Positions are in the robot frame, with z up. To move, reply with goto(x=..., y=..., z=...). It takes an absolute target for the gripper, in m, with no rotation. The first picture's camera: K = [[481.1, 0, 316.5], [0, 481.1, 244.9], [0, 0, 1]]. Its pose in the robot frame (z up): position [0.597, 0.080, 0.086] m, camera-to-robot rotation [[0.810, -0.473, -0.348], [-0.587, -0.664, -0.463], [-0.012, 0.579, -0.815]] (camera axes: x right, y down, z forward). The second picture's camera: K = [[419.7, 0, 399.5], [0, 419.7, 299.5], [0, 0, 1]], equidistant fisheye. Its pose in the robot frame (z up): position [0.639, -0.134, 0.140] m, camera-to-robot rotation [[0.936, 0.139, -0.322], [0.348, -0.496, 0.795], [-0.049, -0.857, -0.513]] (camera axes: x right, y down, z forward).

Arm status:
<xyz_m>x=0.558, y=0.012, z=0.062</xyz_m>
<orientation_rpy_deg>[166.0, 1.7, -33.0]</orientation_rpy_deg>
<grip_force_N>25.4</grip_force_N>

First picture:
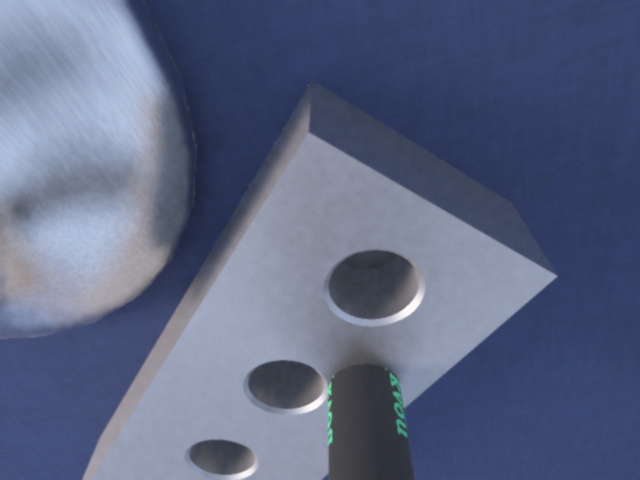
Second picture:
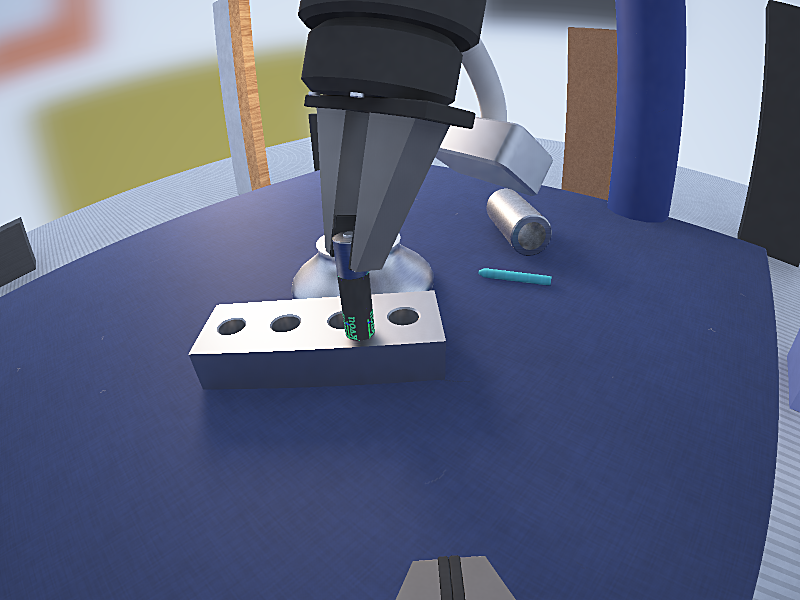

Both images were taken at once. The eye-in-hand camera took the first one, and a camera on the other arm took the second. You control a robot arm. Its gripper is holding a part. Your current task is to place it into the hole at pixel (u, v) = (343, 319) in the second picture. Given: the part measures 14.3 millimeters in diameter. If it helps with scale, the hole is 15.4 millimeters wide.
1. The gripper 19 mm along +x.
goto(x=0.577, y=0.012, z=0.062)
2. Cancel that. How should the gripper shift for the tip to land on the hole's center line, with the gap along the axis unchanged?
goto(x=0.545, y=0.020, z=0.062)
